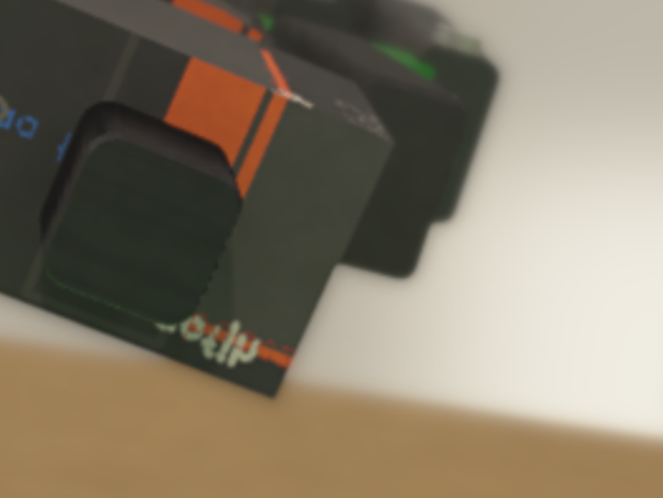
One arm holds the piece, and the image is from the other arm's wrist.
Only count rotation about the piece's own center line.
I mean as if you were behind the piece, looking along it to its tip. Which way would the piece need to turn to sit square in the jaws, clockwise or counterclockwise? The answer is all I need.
Clockwise
